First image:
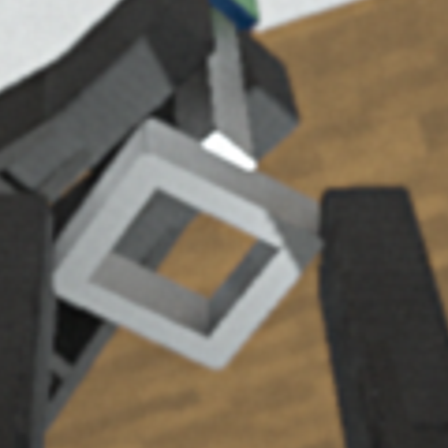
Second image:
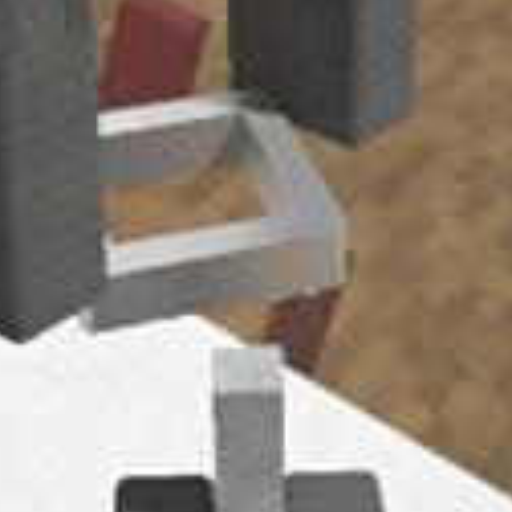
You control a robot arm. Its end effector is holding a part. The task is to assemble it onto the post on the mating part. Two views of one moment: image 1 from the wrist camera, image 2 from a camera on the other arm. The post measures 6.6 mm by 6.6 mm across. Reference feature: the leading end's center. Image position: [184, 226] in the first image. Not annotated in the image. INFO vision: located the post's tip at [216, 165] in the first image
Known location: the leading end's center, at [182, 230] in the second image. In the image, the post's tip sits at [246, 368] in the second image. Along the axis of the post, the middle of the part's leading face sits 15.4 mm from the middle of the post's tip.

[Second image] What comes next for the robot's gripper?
Swing the part's back end 6° away from the camera, pivoting on its leading end. Turn it 15° clockwise, as seen from its back end. Move the part 5.5 mm right. Then slide it straight on.
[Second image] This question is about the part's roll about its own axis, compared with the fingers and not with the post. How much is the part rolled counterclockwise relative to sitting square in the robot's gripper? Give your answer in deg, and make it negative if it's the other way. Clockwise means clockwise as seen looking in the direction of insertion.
-31
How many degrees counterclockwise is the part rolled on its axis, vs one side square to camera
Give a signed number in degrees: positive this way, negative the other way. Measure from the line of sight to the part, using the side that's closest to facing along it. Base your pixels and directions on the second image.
14
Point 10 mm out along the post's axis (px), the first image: [221, 218]
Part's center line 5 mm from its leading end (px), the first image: [183, 259]
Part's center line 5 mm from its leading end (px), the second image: [181, 183]
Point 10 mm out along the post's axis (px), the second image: [245, 275]
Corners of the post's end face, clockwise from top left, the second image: [210, 347], [280, 346], [285, 390], [211, 392]
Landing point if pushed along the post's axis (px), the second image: [187, 376]
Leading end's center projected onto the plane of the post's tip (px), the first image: [179, 144]
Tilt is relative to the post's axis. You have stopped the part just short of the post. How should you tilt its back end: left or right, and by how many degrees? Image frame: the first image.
Right, 4°
